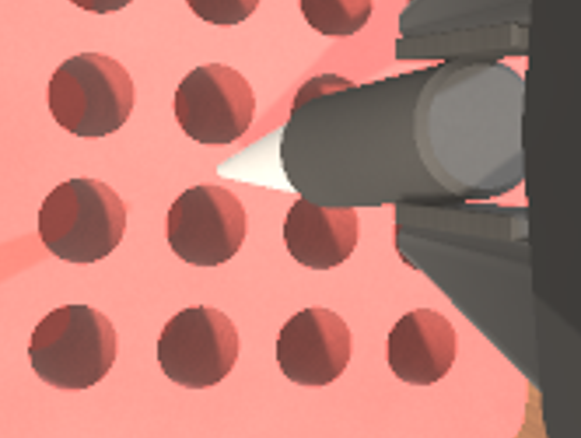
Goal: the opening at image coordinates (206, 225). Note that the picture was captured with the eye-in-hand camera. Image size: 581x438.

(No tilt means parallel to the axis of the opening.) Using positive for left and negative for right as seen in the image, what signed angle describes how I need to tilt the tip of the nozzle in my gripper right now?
-2°

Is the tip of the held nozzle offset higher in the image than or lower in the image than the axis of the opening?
higher

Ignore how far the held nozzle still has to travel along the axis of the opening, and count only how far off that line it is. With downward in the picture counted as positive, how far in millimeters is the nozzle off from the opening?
-9 mm

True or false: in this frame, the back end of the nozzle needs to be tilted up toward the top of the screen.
False

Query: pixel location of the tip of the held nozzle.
(224, 169)

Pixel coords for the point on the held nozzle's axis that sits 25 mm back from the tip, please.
(278, 160)

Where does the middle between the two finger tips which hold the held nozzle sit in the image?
(428, 131)

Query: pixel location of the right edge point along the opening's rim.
(247, 224)

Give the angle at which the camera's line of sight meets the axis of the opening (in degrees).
15

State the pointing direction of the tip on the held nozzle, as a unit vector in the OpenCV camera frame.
[-0.46, 0.08, 0.89]

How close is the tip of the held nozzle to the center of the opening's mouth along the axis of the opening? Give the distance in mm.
Hard to tell when looking along the axis: roughly 0 to 13 mm. A look from the side would help.

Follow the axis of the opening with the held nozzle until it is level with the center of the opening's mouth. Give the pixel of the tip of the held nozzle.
(207, 168)

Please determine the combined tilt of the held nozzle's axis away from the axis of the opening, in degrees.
4
